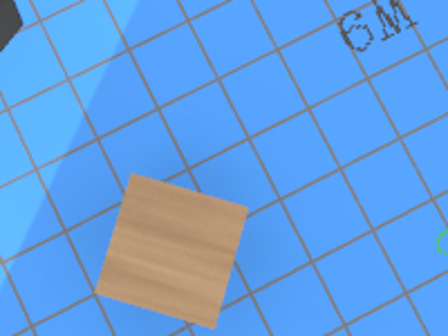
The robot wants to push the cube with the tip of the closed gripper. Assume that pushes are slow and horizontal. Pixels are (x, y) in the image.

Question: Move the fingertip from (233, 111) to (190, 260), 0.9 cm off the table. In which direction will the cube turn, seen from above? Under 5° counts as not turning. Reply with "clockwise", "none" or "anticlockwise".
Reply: clockwise

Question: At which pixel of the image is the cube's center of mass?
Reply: (174, 248)

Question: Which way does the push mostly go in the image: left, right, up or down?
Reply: down
